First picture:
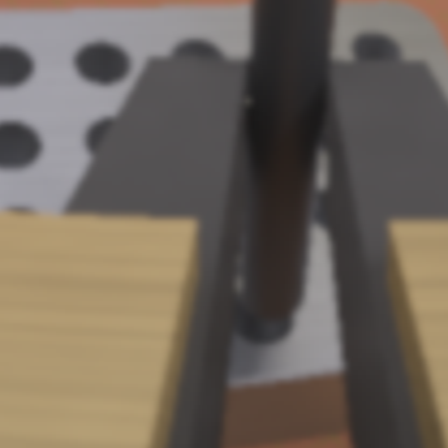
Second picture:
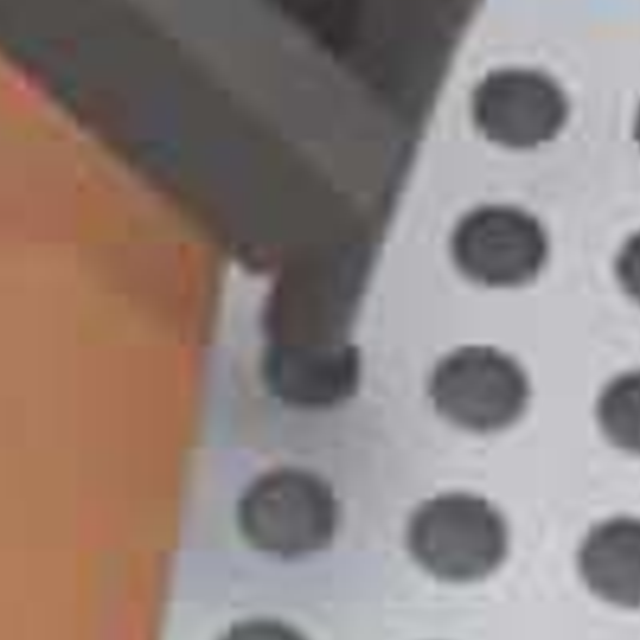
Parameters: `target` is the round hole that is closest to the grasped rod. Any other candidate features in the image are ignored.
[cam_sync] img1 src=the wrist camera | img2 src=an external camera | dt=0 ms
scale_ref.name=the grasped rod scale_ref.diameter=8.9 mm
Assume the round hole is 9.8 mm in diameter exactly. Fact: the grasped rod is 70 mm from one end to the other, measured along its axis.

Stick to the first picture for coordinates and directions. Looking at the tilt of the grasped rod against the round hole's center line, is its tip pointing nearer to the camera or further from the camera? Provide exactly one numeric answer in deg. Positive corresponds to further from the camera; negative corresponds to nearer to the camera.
-4.5
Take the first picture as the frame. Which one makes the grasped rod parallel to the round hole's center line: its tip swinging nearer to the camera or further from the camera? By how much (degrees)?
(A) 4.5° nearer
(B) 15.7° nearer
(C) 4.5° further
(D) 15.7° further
C
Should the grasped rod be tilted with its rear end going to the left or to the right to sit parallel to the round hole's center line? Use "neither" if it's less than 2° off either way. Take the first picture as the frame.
Right
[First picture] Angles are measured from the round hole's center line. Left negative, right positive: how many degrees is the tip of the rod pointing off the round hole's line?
9.8°
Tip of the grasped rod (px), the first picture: (272, 294)
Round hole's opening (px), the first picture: (261, 314)
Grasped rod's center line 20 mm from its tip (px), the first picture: (279, 193)
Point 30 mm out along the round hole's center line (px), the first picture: (307, 193)
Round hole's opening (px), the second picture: (311, 366)
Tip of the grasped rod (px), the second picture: (305, 322)
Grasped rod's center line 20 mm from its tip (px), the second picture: (349, 200)
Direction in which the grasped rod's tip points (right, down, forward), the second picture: [-0.16, 0.54, 0.83]
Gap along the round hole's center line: 8 mm
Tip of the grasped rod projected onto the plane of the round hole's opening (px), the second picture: (302, 362)
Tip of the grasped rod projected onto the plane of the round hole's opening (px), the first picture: (261, 320)
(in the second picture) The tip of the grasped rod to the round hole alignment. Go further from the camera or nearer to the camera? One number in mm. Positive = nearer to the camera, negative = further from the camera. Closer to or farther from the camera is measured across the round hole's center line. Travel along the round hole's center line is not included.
0
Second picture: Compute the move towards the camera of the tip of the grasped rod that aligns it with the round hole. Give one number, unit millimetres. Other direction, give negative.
0
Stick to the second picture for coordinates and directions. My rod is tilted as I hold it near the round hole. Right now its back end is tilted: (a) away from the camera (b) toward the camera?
a
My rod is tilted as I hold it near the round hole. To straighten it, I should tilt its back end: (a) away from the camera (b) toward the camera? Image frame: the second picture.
b
